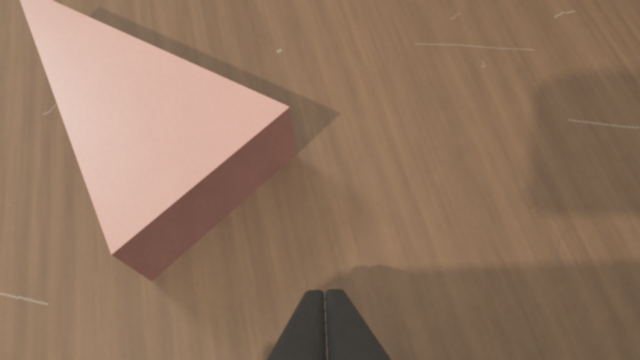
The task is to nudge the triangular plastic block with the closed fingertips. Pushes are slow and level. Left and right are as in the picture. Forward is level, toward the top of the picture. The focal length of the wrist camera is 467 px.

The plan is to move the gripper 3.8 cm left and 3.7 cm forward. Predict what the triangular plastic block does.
It slides along with almost no turn.

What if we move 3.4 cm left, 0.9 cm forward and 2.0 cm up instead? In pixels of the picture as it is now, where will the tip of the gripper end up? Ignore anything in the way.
(165, 238)

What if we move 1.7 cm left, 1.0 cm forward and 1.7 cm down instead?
(265, 272)

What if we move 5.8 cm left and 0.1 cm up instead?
(87, 298)

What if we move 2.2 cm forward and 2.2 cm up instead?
(323, 175)
